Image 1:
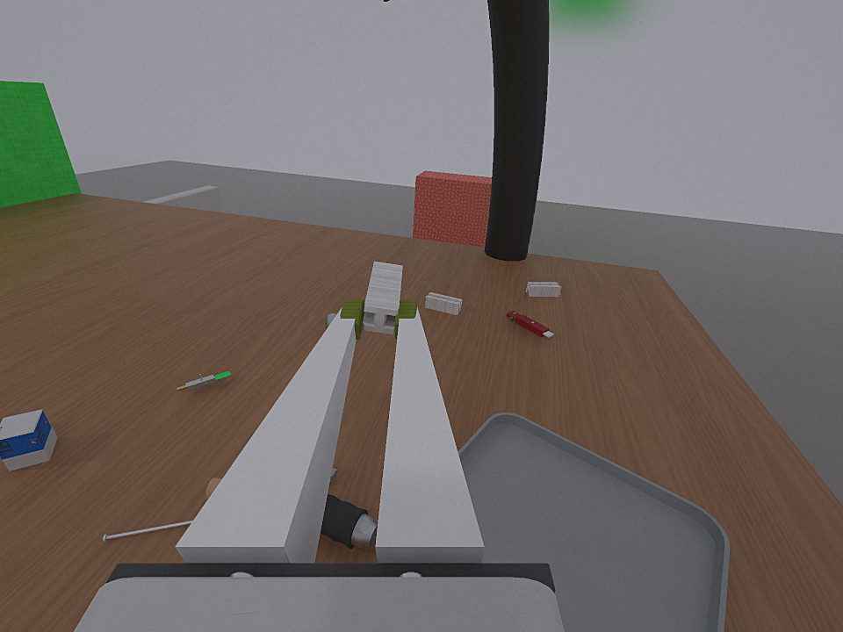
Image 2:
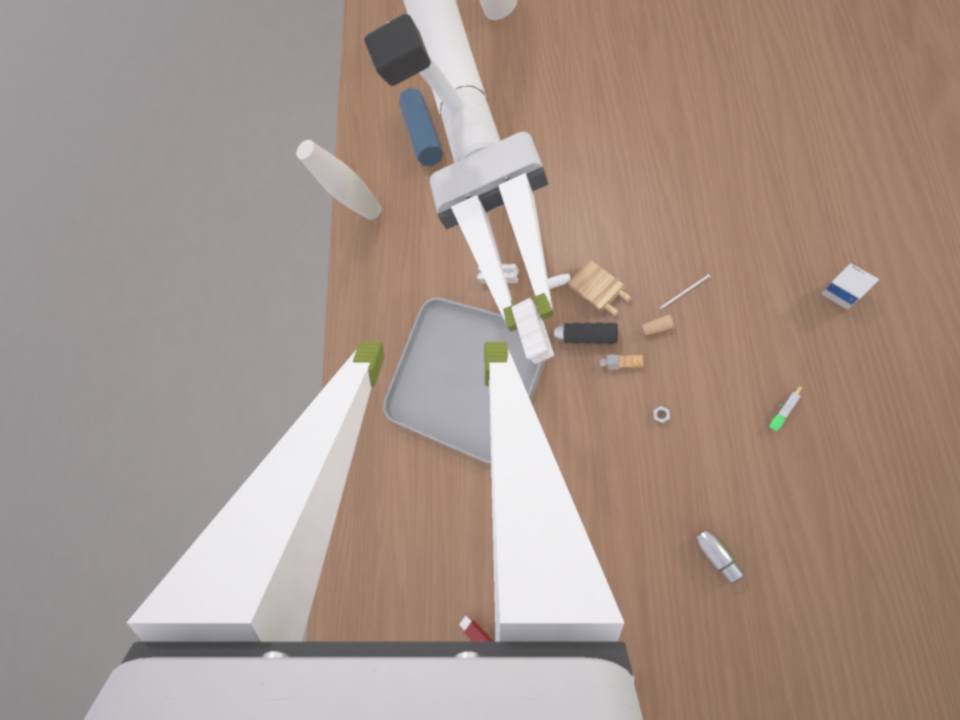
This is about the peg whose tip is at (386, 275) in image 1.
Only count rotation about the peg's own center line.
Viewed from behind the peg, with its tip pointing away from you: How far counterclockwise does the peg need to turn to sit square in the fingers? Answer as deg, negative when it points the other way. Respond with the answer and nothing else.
10
